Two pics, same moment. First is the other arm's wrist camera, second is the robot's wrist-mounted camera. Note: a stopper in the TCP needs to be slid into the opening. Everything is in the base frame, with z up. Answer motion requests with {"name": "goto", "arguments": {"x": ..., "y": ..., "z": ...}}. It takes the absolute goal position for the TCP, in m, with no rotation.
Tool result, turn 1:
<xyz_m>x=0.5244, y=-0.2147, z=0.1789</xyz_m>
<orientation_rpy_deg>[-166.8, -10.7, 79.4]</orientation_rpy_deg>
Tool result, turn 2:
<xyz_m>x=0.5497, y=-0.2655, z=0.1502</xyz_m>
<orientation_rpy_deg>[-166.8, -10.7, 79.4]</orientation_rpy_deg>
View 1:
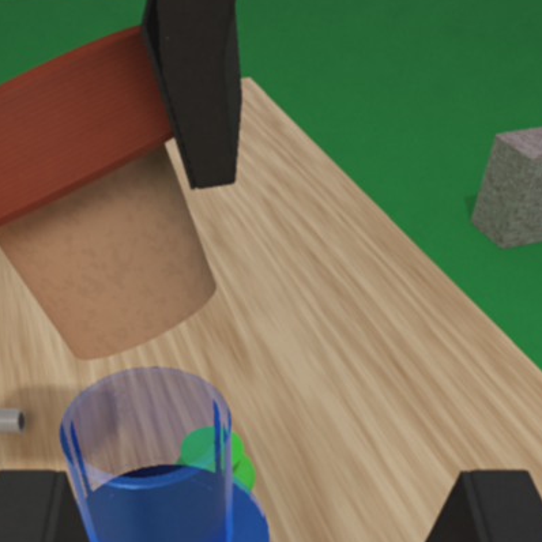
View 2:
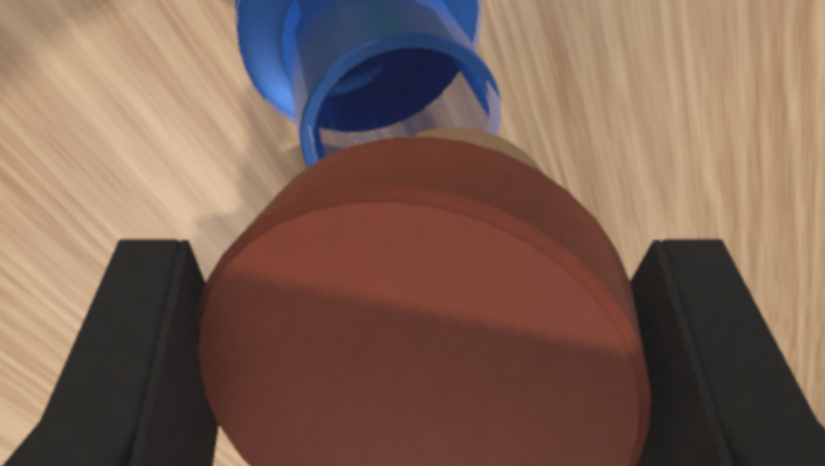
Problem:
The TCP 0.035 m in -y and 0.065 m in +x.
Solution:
{"name": "goto", "arguments": {"x": 0.6147, "y": -0.3005, "z": 0.1502}}
